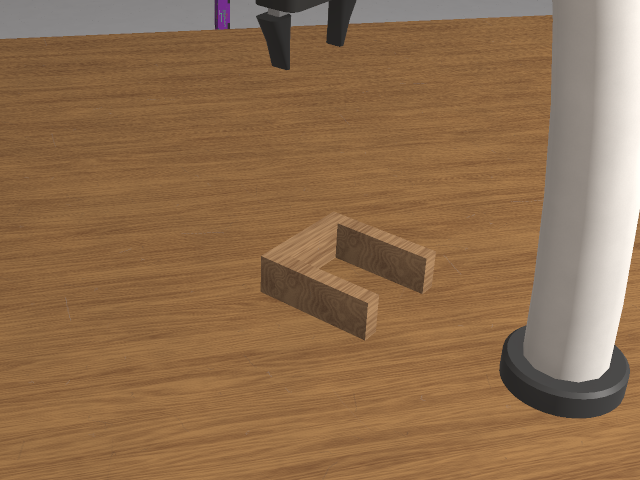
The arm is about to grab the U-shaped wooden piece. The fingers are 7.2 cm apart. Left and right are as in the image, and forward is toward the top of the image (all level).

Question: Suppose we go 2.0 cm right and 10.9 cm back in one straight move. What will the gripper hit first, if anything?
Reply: Nothing
